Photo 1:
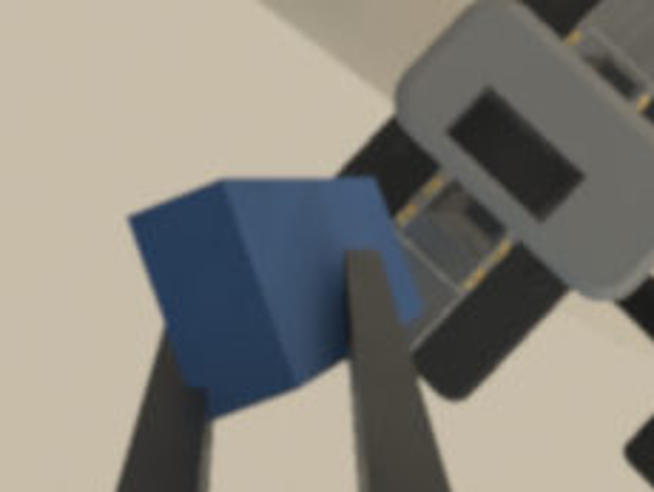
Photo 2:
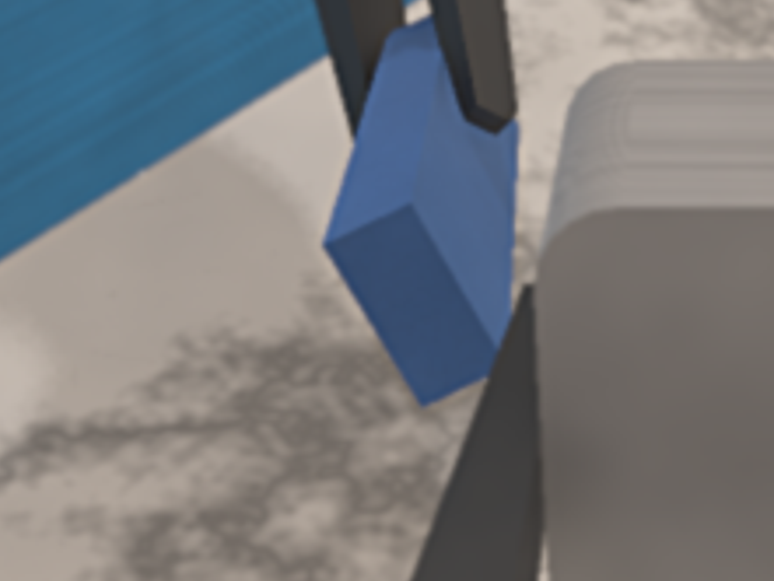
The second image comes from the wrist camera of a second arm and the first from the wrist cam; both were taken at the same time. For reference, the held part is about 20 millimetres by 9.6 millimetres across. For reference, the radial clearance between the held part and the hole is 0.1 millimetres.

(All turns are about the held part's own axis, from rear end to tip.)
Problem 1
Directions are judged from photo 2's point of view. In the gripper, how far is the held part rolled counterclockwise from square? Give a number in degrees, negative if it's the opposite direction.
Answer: -21

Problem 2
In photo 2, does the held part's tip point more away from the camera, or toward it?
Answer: toward

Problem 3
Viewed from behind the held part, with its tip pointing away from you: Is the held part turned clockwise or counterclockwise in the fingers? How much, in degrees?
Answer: counterclockwise, 21°
